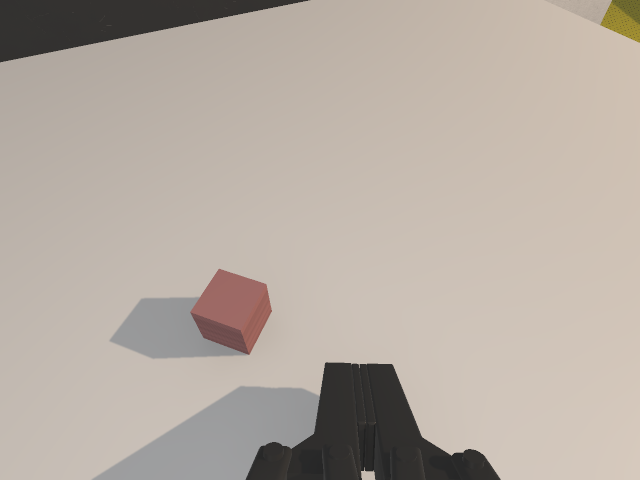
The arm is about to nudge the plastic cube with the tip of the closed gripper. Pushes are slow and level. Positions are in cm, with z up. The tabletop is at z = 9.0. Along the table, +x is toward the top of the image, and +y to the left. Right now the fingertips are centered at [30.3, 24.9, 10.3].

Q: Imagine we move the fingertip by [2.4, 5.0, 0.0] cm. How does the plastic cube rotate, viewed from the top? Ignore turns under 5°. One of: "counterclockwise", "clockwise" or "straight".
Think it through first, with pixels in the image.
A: The push goes from [358, 383] to [225, 322].
In the image, it goes mostly left.
The center of mass is at [234, 311].
The push's line passes below the center of mass.
Pushing left, below the center of mass, turns it clockwise.
Answer: clockwise

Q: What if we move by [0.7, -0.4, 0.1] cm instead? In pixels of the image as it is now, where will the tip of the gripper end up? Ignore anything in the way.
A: [369, 363]

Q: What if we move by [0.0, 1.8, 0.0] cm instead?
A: [307, 383]

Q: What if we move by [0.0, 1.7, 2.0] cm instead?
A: [309, 358]

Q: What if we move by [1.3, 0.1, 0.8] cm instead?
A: [355, 336]

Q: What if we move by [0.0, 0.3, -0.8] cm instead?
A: [348, 391]
